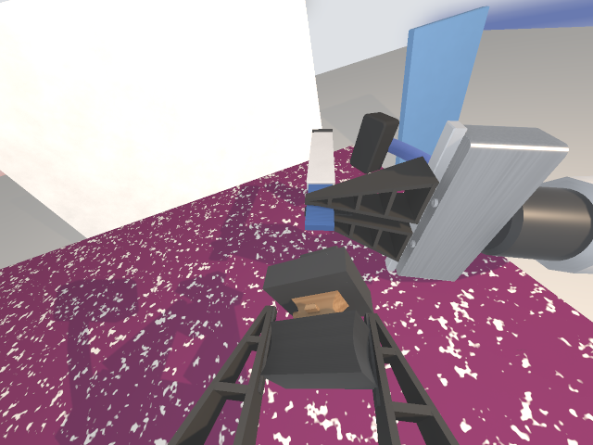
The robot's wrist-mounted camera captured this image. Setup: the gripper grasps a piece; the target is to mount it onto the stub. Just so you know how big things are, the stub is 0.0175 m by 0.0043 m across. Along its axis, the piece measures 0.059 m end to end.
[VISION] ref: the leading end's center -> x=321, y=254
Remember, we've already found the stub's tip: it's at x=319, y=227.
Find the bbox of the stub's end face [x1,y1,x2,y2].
[304, 224, 334, 230]

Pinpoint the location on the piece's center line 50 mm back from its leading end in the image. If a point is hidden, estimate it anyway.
x=318, y=355

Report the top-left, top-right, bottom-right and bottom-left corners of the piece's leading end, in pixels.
x=300, y=254, x=336, y=244, x=342, y=254, x=307, y=263

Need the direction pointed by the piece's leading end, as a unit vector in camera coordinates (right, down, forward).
[0.10, -0.67, 0.73]

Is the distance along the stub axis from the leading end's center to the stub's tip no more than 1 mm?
no

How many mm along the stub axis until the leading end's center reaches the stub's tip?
17 mm

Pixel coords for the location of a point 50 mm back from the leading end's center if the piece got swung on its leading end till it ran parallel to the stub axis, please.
x=319, y=355

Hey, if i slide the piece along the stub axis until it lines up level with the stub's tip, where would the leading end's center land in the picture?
x=321, y=233

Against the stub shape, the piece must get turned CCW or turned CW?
CW

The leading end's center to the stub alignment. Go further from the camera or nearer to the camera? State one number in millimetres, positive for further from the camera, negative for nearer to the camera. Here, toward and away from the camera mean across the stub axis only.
-5

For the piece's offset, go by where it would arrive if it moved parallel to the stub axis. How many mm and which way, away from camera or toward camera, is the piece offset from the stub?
5 mm away from the camera.

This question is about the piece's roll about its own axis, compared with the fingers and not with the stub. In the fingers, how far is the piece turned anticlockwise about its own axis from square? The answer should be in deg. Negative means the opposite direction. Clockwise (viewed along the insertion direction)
25

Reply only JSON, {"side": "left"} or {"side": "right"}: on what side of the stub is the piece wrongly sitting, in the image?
{"side": "right"}

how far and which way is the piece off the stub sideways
1 mm right
